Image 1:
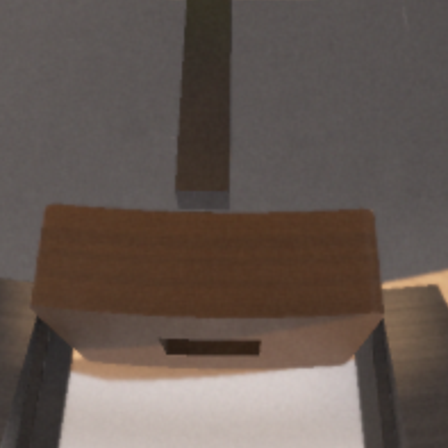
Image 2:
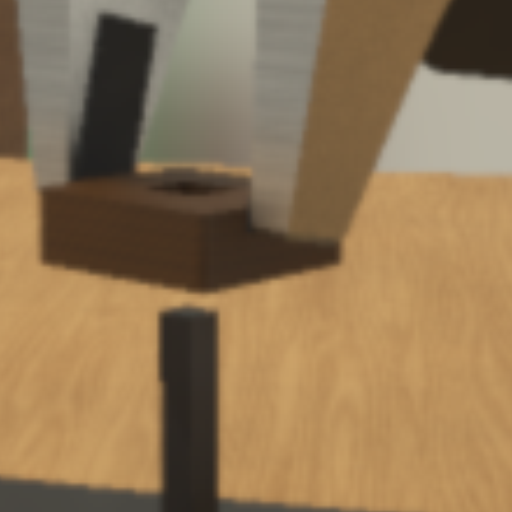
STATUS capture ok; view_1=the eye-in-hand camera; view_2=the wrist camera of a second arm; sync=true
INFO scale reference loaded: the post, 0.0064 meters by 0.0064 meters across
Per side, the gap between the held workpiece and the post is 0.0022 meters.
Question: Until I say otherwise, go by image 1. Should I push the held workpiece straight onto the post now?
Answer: Yes. It's lined up and straight, so slide it straight on.
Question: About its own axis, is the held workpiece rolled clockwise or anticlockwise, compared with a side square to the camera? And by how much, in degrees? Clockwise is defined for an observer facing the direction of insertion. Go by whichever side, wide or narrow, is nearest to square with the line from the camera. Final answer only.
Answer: Anticlockwise, 2°
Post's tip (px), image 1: (203, 200)
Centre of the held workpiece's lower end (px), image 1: (212, 259)
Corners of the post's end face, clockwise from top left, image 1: (174, 190), (229, 191), (229, 210), (178, 209)
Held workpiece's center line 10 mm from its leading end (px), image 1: (211, 336)
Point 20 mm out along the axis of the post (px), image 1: (198, 354)
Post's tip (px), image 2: (188, 310)
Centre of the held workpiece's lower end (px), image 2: (190, 264)
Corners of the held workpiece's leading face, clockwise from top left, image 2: (34, 263), (179, 236), (345, 264), (204, 295)
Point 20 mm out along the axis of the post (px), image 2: (190, 180)
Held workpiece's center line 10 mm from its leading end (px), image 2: (191, 198)
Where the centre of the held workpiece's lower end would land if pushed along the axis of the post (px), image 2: (190, 313)
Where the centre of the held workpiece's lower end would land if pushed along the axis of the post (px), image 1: (214, 204)
